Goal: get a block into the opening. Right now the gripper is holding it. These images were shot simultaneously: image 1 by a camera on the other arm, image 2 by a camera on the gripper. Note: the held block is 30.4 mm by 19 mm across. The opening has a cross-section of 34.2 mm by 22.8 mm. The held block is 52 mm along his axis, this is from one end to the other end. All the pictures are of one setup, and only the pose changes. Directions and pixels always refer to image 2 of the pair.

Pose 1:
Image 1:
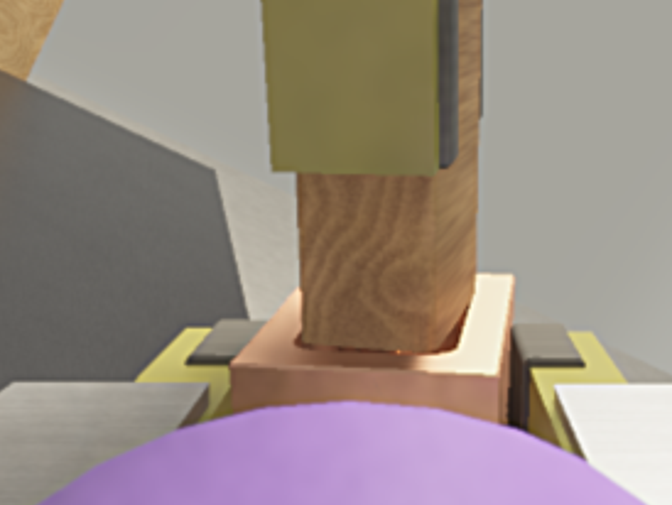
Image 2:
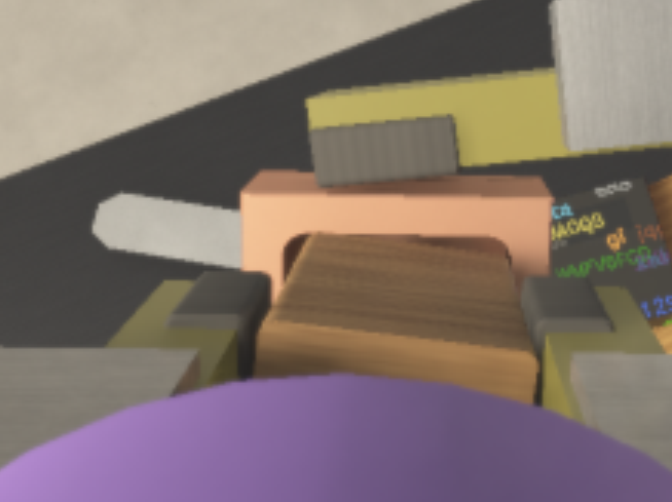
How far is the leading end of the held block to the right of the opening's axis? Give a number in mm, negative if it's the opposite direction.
0.8
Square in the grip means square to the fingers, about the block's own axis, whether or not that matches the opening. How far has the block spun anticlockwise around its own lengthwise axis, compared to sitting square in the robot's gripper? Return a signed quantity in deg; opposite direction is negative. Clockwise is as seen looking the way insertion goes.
-7
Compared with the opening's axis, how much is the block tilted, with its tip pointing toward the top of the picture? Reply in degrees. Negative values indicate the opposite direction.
0
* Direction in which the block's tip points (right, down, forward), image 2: [-0.08, -0.20, 0.98]

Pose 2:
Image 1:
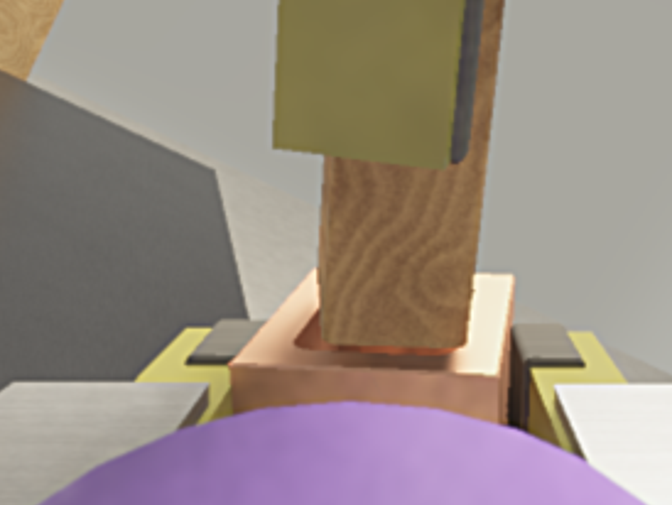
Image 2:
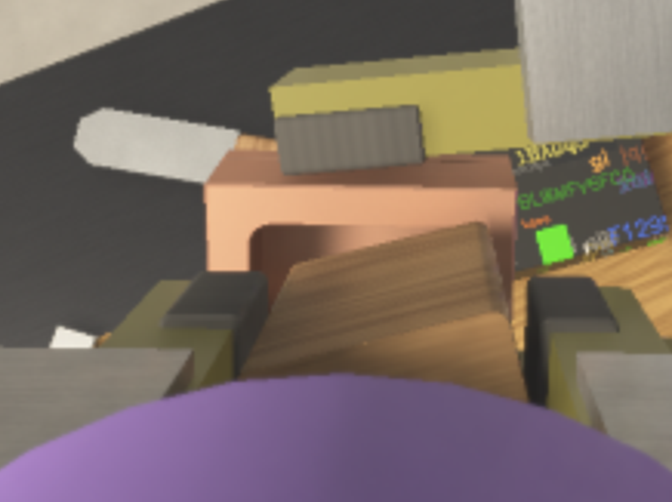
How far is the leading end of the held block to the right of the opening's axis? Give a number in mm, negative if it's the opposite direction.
6.0
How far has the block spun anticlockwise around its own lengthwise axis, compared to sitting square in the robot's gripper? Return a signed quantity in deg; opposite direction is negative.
15
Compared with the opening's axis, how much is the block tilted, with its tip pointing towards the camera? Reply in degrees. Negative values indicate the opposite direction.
-5
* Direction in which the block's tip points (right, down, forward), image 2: [-0.08, -0.22, 0.97]

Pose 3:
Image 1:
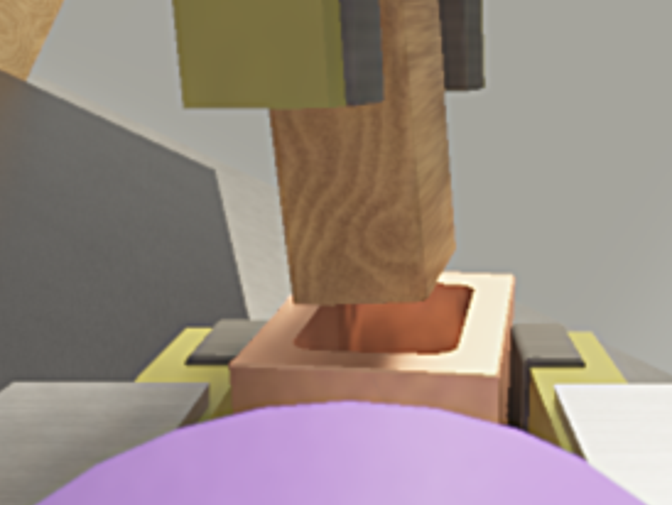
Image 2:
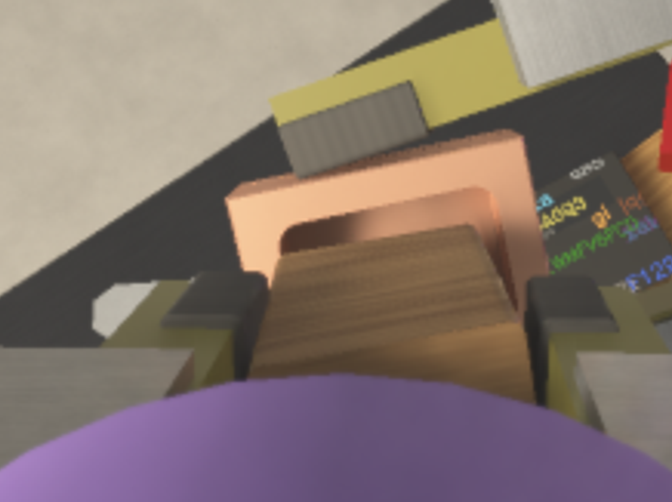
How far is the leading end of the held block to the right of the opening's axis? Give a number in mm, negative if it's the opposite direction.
-2.1
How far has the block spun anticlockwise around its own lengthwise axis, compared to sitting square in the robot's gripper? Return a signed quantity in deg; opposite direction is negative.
10
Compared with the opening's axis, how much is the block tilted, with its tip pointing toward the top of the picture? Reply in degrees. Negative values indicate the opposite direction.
5
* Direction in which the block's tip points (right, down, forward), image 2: [-0.14, -0.23, 0.96]

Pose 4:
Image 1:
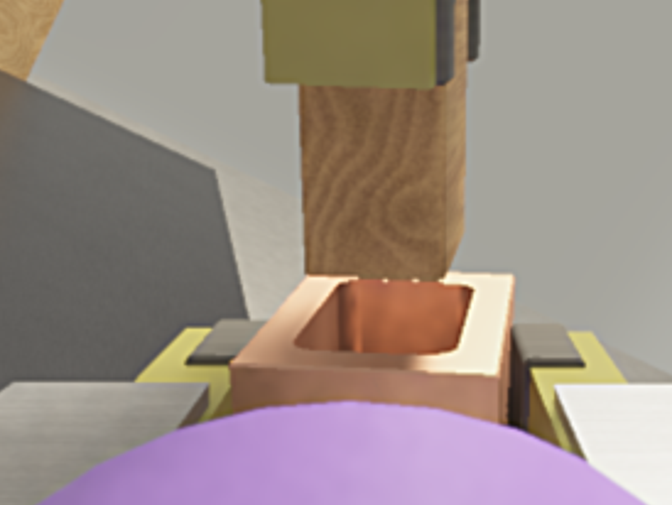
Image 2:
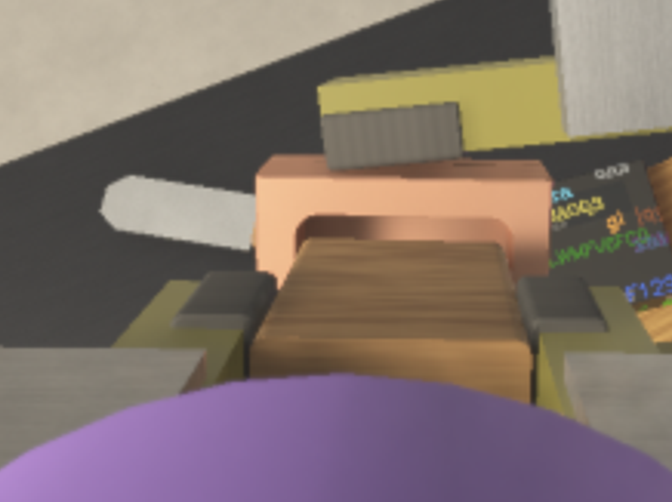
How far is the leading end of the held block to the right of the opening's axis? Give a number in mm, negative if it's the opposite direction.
0.0
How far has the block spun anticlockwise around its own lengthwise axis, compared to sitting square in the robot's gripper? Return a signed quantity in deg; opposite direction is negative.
0
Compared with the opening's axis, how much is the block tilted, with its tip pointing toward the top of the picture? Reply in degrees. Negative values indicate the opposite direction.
0
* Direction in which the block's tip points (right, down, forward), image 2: [-0.08, -0.22, 0.97]
